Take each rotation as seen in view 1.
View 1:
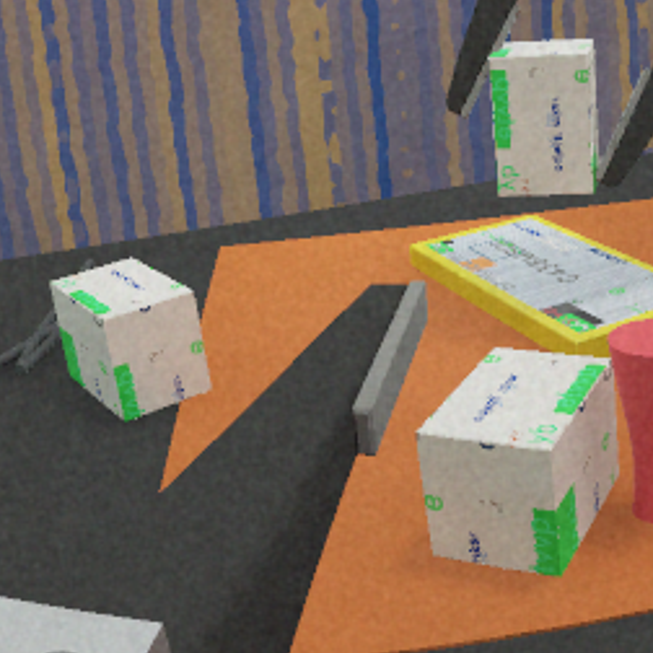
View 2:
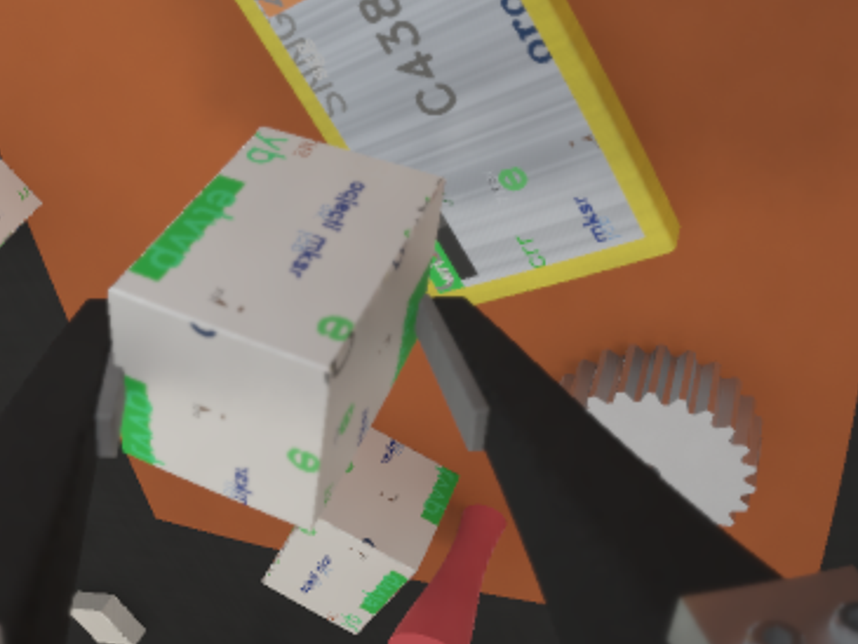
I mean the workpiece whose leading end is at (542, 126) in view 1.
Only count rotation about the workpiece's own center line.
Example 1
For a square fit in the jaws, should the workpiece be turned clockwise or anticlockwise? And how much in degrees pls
clockwise, 28 deg
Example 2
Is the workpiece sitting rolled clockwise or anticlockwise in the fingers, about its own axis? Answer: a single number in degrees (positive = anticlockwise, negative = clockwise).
28
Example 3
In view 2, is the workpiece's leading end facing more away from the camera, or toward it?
away
